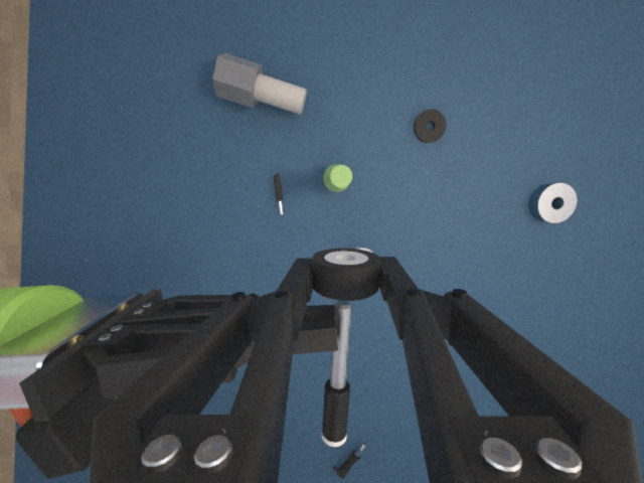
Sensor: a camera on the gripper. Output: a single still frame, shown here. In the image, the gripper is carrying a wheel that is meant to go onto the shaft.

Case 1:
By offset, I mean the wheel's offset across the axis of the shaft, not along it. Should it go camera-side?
No.
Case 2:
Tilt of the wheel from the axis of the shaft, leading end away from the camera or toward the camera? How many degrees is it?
0°
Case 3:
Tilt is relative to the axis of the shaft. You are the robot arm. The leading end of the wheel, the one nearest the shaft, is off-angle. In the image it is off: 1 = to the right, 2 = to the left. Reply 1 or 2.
1
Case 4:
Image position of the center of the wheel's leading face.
(345, 286)
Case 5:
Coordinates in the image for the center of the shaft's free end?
(343, 302)
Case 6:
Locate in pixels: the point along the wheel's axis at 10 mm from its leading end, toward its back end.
(345, 267)
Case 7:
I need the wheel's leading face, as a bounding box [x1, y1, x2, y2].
[312, 274, 378, 301]
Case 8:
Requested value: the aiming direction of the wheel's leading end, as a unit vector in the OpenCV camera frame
[-0.01, 0.96, 0.27]
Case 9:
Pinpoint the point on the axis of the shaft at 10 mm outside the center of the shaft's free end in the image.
(344, 284)
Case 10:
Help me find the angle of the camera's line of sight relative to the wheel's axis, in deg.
67°
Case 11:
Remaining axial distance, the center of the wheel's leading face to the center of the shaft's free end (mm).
11.4 mm
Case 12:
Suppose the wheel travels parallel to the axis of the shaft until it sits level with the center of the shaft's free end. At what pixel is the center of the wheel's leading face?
(343, 308)
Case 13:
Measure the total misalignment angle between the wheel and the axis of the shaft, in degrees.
2°
